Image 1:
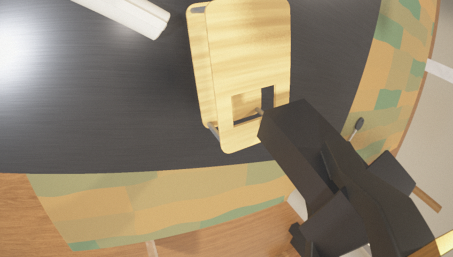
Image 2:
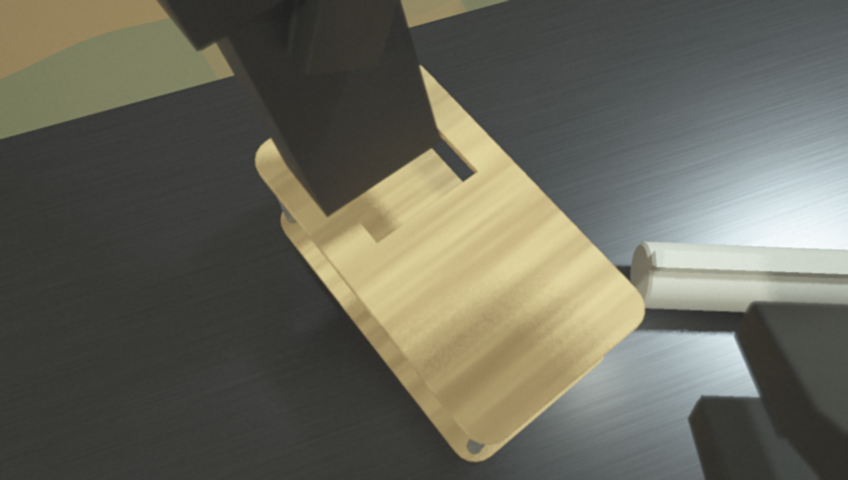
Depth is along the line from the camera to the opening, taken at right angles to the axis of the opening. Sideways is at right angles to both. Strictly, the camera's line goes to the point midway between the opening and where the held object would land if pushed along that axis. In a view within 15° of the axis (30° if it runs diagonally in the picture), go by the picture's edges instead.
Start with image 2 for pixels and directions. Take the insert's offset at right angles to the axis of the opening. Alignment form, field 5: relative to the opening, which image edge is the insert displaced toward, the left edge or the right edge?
Left edge
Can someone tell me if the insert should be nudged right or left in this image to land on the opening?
It should be nudged right.
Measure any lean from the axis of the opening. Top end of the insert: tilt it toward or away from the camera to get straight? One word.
toward
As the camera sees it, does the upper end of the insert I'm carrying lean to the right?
No
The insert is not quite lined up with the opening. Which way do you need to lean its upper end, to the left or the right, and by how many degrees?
To the right, 12°
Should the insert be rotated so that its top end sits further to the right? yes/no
yes
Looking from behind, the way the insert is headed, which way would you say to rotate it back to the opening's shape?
Counterclockwise.
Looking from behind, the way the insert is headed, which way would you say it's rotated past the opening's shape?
Clockwise.
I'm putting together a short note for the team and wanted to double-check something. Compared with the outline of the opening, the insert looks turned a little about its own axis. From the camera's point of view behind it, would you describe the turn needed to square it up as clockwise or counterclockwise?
Counterclockwise
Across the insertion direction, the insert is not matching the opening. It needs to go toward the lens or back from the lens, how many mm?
Back from the lens, 2.2 mm.
